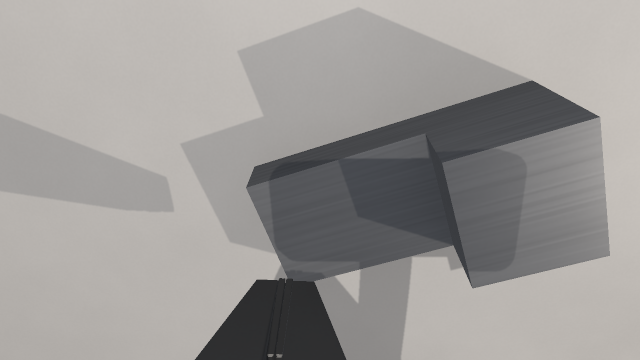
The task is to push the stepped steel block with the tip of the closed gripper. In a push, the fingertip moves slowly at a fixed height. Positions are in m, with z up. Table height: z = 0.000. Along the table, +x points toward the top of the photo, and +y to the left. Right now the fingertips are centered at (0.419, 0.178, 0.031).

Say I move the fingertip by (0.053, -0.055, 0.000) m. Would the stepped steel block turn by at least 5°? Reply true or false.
true
